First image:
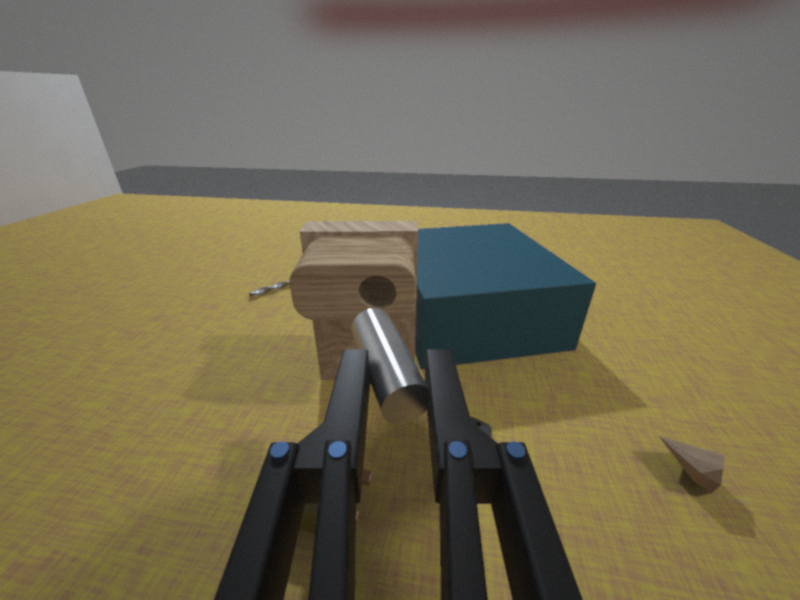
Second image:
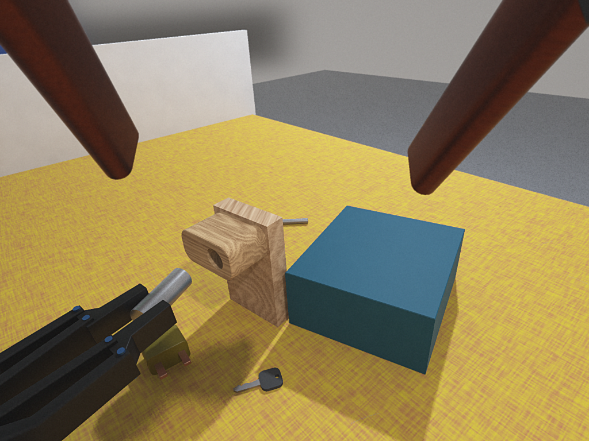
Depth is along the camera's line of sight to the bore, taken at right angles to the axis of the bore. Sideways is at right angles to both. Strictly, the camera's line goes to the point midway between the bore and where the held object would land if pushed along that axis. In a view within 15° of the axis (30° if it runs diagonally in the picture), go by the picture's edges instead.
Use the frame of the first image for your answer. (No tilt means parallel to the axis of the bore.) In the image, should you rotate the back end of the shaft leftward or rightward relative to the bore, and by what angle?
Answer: Leftward, 18°
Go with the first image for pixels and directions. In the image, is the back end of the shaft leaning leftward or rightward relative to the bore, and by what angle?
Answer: Rightward, 18°
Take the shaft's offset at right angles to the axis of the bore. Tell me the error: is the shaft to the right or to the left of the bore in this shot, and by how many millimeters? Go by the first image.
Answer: To the left, 1.2 millimeters
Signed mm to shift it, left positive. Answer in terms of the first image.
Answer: -1.2 mm
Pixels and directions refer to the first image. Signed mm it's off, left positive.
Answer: 1.2 mm
